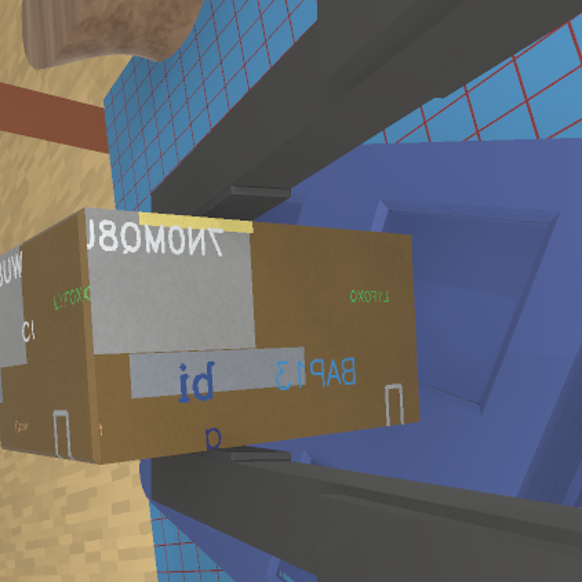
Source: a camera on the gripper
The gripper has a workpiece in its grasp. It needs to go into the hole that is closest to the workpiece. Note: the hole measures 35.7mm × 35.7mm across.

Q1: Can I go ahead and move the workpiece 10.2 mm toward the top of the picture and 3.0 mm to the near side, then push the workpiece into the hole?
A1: No. Swing the workpiece's rear end 5° toward the top of the picture and 4° to the far side, pivoting on its tip. Twist it 20° clockwise, as seen from its rear end. Then make that move, and guide it straight in.
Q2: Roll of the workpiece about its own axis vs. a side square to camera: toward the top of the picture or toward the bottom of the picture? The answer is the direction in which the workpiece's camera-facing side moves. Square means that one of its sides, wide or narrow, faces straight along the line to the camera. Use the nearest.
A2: up
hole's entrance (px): (426, 299)
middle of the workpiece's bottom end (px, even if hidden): (338, 337)
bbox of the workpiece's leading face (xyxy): [273, 240, 418, 417]
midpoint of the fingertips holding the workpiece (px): (171, 347)
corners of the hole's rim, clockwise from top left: (384, 208), (544, 221), (474, 404), (338, 356)
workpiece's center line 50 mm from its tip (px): (143, 344)
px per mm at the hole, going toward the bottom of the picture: 4.8
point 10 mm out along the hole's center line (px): (394, 294)
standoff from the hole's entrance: 20.0 mm
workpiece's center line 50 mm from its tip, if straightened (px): (133, 317)
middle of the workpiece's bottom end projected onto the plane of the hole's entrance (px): (403, 344)
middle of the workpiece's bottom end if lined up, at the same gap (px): (360, 289)
